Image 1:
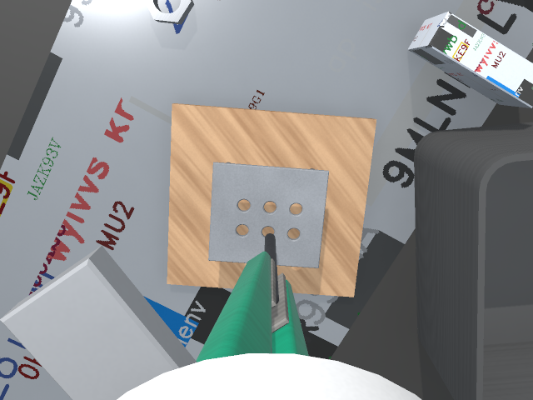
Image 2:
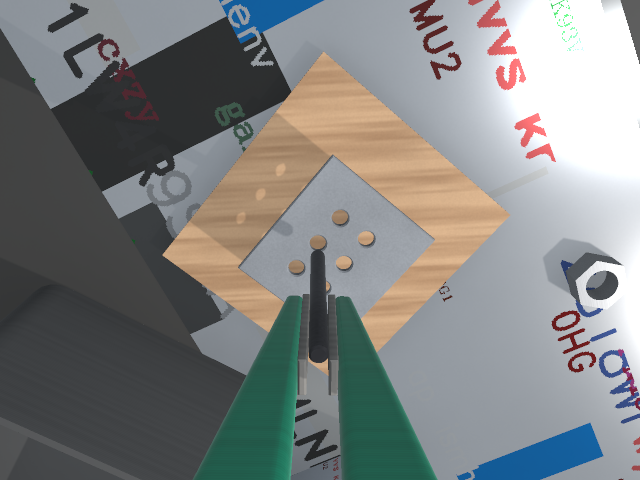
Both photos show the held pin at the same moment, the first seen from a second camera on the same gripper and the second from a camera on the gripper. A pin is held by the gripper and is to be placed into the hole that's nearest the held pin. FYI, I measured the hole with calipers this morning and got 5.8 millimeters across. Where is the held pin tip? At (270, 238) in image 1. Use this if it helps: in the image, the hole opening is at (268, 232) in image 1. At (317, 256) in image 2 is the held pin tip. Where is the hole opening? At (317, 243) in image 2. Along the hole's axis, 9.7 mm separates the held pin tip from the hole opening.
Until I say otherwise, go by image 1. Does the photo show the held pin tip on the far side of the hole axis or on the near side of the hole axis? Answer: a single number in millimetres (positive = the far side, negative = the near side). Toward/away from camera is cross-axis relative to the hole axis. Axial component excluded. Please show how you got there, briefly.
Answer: Image 1: tip at (270, 238), hole at (268, 232)
Image 2: tip at (317, 256), hole at (317, 243)
Let g be the gap along the axis, d the offset away from image 1's camera, and s the offset to the right in image 1
s ≈ 0.9 mm
In image 1 it looks 2.3 mm out along the axis: 0.31 g + 0.95 d - 0.01 s = 2.3
In image 2 it looks 4.2 mm out along the axis: 0.33 g - 0.53 d + 0.78 s = 4.2
Solving: g = 9.5 mm, d = -0.7 mm
Answer: -0.7
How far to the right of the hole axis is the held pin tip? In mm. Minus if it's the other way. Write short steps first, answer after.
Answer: Tip at (270, 238), hole at (268, 232)
Gap along the axis ≈ 9.7 mm
Pushed straight in, it lands at (269, 231)
Its miss has a component of 1.8 px right
Scale that way ≈ 2.12 px/mm
Offset = 1.8 / 2.12 = 0.8 mm
Answer: 0.8
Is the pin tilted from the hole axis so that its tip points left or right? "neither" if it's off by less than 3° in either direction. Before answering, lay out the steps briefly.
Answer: Tip at (270, 238)
20 mm back along its center line: (270, 252)
If it were straight, that would be at (270, 253)
The difference has a component of 0.2 px right
At about 2.43 px/mm, that's 0.2 / 2.43 = 0.1 mm
Its tail end leans asin(0.1 / 20) = 0° that way
Answer: neither
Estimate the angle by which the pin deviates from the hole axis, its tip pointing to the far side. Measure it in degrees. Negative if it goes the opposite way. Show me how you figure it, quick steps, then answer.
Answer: If it were straight, the pin would be seen about 19° from end-on
It's seen about 18° from end-on
Its tail end leans 19 - 18 = 1° to the near side, so its tip points to the far side
Answer: 1
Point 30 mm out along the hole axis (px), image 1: (268, 255)
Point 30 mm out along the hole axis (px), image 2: (317, 275)
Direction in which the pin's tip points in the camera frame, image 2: [-0.01, -0.33, 0.94]
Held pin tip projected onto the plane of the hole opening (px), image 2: (317, 246)
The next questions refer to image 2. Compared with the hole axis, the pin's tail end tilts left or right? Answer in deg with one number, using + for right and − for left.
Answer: 1
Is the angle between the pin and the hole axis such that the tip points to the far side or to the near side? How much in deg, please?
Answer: Near side, 1°
